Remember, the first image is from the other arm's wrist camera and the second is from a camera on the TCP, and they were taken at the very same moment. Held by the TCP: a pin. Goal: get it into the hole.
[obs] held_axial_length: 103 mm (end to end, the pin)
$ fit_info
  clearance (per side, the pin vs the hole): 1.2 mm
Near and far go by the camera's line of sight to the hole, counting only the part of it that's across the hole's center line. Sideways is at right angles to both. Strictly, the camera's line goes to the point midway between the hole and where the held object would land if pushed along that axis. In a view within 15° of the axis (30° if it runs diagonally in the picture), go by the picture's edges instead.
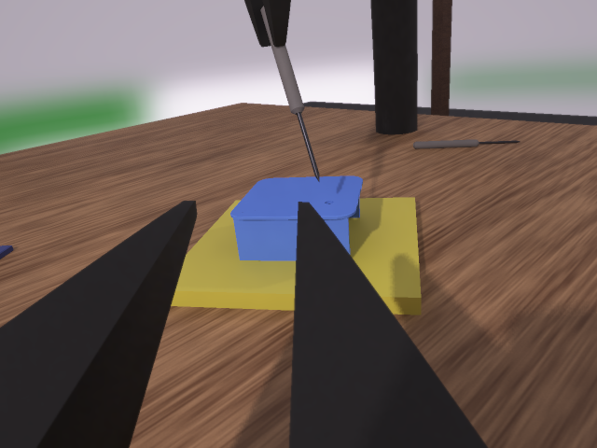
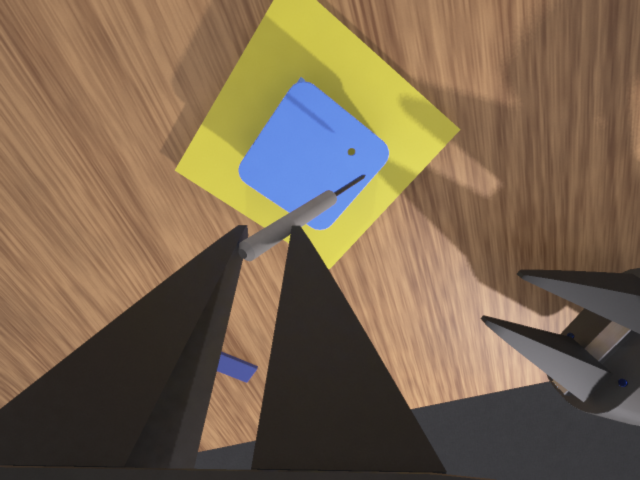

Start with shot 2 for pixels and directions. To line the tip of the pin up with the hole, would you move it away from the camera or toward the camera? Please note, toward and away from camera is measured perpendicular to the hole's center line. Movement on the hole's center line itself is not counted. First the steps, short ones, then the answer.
Shot 2: leading end at (365, 174), hole at (351, 152)
Shot 1: leading end at (319, 182), hole at (329, 202)
Let g be the gap along the axis, d the offset away from shot 2's camera, and s the offset to the right in shot 2
s ≈ 3.4 mm
In shot 2 it looks 14.4 mm out along the axis: 0.29 g + 0.96 d - 0.03 s = 14.4
In shot 1 it looks 10.9 mm out along the axis: 0.94 g - 0.26 d - 0.23 s = 10.9
Solving: g = 15.3 mm, d = 10.5 mm
=> Toward
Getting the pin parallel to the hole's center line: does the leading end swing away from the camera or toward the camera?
Toward
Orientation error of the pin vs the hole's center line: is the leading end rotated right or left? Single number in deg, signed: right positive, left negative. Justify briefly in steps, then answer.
Leading end at (365, 174)
50 mm back along its center line: (319, 204)
If it were straight, that would be at (379, 213)
The difference has a component of 53.4 px left
At about 2.25 px/mm, that's 53.4 / 2.25 = 23.7 mm
Its back end leans asin(23.7 / 50) = 28° that way, so its leading end points right
=> +28
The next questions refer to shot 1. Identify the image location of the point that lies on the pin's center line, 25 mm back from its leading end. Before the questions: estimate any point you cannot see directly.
(306, 137)
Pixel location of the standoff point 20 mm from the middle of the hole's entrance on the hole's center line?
(326, 167)
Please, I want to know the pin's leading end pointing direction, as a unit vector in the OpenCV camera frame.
[0.28, 0.95, -0.12]
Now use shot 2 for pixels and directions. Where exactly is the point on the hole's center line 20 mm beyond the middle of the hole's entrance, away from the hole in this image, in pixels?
(354, 162)
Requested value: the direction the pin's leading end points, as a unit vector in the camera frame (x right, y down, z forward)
[0.53, -0.40, 0.75]
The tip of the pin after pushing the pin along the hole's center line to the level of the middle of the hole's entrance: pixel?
(362, 166)
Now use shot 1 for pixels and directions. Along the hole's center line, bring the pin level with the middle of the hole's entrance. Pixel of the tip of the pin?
(321, 209)
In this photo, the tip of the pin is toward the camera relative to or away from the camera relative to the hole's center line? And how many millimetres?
10.0 mm toward
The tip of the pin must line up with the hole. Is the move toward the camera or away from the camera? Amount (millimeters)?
10.0 mm away
